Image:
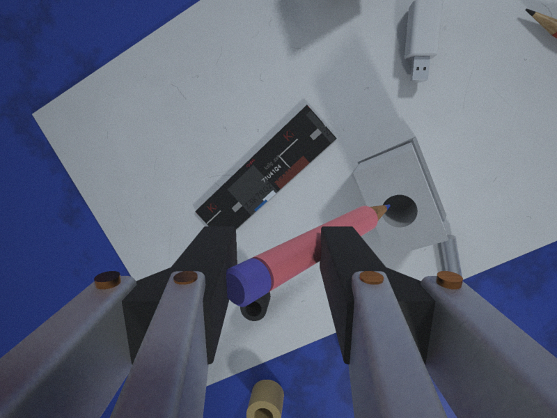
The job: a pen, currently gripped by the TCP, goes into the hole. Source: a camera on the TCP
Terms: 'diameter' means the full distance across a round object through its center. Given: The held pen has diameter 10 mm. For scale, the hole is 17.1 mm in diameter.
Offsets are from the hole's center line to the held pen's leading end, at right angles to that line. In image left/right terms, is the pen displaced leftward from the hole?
Yes
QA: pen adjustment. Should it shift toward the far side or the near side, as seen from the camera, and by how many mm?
Far side, 8.4 mm
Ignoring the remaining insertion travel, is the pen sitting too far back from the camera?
No.
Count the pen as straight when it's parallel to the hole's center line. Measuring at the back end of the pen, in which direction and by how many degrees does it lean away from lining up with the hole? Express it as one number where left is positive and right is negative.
+21°
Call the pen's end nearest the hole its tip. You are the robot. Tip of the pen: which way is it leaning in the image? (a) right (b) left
a
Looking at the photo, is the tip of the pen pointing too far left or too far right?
It's pointing too far right.
